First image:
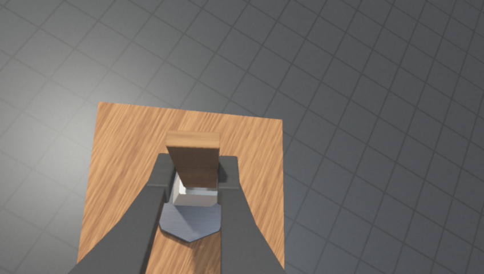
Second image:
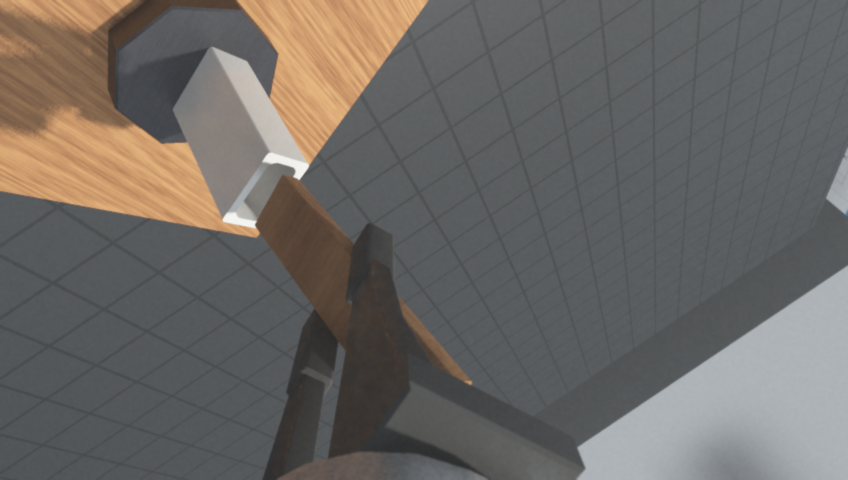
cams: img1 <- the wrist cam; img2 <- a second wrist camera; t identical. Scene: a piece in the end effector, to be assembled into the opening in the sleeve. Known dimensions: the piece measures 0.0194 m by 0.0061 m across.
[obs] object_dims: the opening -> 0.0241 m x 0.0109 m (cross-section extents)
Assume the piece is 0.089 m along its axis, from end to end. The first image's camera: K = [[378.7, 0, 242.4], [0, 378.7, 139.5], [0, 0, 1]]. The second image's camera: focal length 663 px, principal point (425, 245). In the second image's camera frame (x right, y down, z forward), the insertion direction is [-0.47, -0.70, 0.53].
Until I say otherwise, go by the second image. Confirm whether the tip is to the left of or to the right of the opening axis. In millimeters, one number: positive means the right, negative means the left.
1.4

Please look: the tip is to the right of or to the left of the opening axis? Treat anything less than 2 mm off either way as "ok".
ok

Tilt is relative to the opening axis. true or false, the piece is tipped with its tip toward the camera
false

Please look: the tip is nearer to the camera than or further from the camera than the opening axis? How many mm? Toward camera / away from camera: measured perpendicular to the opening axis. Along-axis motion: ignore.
3.9 mm nearer

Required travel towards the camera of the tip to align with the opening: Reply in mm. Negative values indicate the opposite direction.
-3.9

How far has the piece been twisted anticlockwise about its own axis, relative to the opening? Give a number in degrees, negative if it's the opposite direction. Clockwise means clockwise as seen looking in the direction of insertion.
0

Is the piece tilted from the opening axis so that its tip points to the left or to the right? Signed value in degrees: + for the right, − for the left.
-7
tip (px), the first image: (200, 182)
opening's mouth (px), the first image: (204, 181)
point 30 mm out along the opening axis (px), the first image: (212, 172)
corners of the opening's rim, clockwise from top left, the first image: (184, 171), (224, 174), (223, 191), (183, 189)
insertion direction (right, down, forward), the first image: [-0.24, 0.27, 0.93]
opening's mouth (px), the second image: (265, 192)
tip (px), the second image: (275, 201)
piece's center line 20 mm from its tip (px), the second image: (305, 239)
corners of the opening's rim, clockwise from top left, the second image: (271, 160), (299, 168), (260, 222), (232, 216)
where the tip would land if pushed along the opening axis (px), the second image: (266, 183)
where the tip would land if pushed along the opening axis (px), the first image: (198, 184)
